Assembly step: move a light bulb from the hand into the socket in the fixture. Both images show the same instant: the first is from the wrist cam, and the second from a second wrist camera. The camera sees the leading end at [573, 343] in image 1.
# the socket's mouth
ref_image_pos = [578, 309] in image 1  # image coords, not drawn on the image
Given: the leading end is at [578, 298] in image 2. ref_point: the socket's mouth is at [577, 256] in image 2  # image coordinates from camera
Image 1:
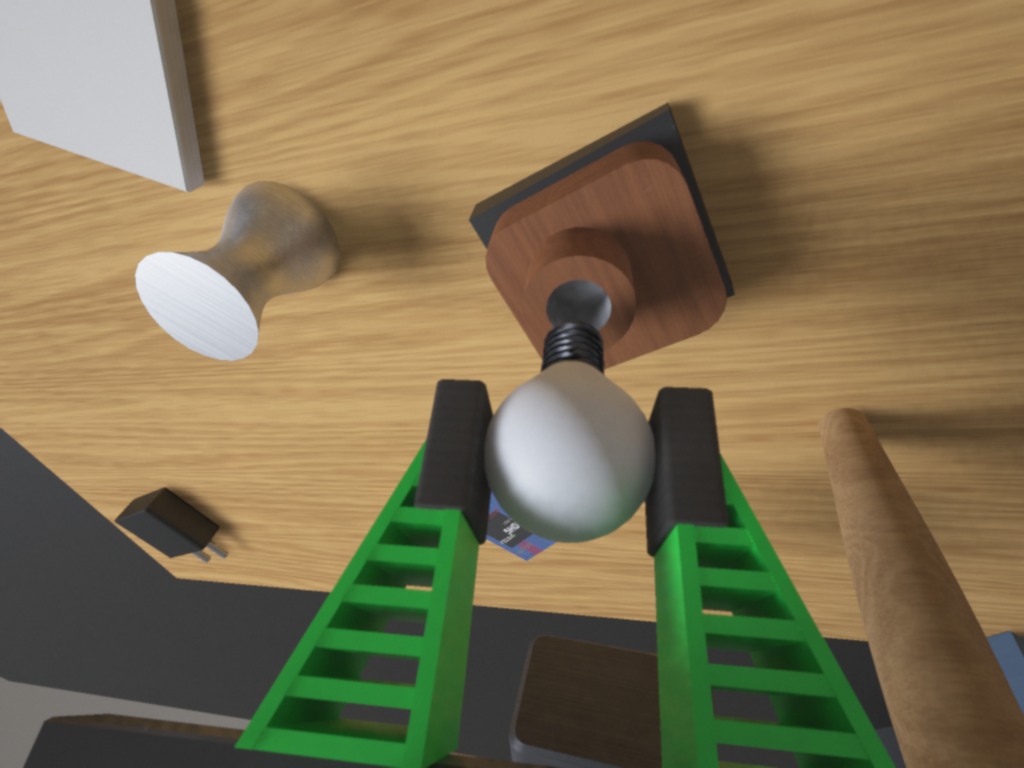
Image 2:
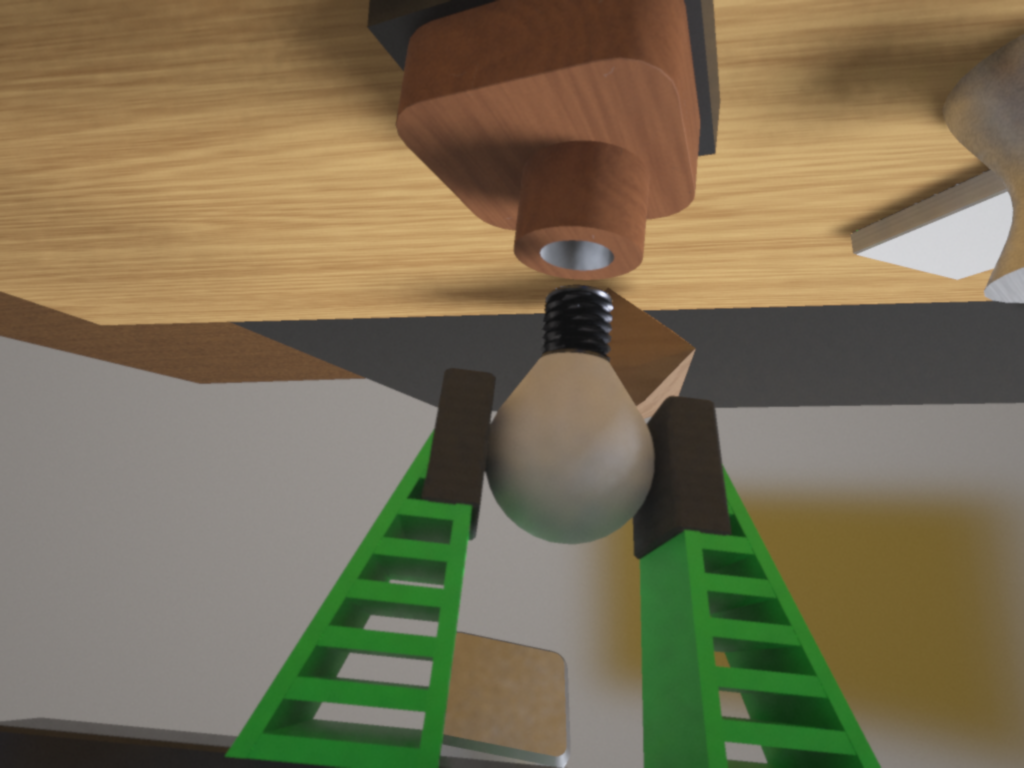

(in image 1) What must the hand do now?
Tilt the light bulb's tail end 6° towards the camera, pivoting on its leading end. Move the light bulb 0.7 mm right and 2.7 mm towards the camera. Then guide it straight in.
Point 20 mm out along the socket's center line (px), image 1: [576, 365]
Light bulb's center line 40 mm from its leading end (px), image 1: [564, 524]
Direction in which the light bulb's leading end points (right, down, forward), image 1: [0.12, -0.70, 0.71]
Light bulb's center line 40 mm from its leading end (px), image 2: [561, 537]
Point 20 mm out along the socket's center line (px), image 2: [566, 363]
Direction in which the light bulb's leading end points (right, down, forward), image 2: [0.10, -0.96, 0.26]
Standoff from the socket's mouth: 8.8 mm
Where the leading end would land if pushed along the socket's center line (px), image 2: [583, 250]
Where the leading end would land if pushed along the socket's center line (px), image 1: [574, 320]
